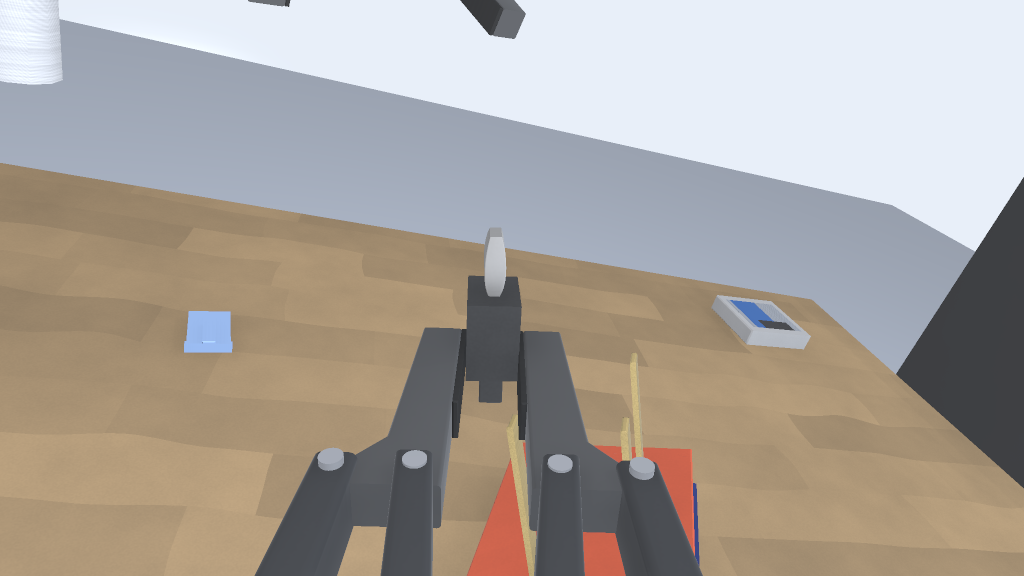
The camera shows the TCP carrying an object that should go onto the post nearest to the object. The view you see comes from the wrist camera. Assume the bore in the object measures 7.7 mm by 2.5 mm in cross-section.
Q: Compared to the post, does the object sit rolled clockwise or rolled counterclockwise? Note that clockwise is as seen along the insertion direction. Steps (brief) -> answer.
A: Across its leading end, its midline runs from [478, 391] to [501, 391]
Matched to the post, that would run from [479, 389] to [500, 393]
So it's rolled about 16° counterclockwise
So: counterclockwise
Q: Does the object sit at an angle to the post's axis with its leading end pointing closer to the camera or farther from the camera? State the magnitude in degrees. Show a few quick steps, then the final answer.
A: Leading end at [489, 391]
30 mm back along its center line: [493, 291]
If it were straight, that would be at [473, 290]
The difference has a component of 2.3 px closer to the camera
At about 1.45 px/mm, that's 2.3 / 1.45 = 1.6 mm
Its tail end leans asin(1.6 / 30) = 3° that way, so its leading end points farther from the camera
So: farther, 3 deg
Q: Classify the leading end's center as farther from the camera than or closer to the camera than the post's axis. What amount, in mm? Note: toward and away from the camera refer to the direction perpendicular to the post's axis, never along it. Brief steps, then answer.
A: Leading end at [489, 391], post at [512, 420]
Gap along the axis ≈ 11.7 mm
Pushed straight on, it lands at [495, 427]
Its miss has a component of 3.7 px closer to the camera
Scale that way ≈ 2.01 px/mm
Offset = 3.7 / 2.01 = 1.8 mm
So: closer, 1.8 mm
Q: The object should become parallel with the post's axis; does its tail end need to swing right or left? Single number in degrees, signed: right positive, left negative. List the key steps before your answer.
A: Leading end at [489, 391]
30 mm back along its center line: [493, 291]
If it were straight, that would be at [473, 290]
The difference has a component of 19.9 px right
At about 3.94 px/mm, that's 19.9 / 3.94 = 5.1 mm
Its tail end leans asin(5.1 / 30) = 10° that way, so its leading end points left
So: -10
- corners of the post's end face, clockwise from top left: [512, 413], [518, 413], [512, 428], [506, 428]
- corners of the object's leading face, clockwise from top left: [478, 380], [500, 380], [501, 403], [478, 403]
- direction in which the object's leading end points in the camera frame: [-0.05, 0.91, 0.41]
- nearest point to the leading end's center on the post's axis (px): [506, 385]
